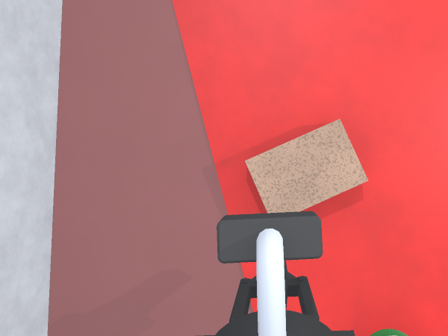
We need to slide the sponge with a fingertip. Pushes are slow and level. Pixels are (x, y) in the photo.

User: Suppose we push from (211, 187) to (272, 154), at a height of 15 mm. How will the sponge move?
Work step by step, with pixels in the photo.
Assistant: In the photo, it goes mostly right.
The center of mass is at (305, 170).
The push's line passes above the center of mass.
Pushing right, above the center of mass, turns it clockwise.
Answer: It slides, and turns clockwise by about 15° (seen from above).
